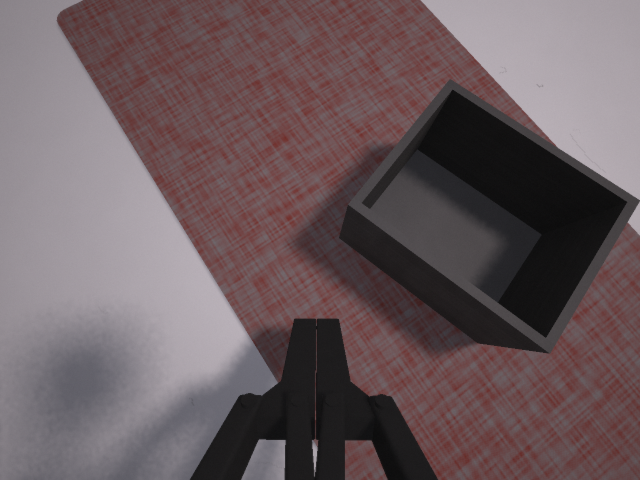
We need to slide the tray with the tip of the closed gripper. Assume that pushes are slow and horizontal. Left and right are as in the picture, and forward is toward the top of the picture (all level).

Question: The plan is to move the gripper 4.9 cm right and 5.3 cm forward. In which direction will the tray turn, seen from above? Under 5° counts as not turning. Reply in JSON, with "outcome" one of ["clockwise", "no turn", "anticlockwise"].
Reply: {"outcome": "clockwise"}

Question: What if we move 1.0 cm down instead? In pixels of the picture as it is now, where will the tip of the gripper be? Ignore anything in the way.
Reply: (316, 327)

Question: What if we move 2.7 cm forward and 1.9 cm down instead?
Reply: (316, 273)

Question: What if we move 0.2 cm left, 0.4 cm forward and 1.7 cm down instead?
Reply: (313, 318)

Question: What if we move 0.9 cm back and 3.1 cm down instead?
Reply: (316, 345)

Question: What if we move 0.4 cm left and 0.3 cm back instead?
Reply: (307, 335)
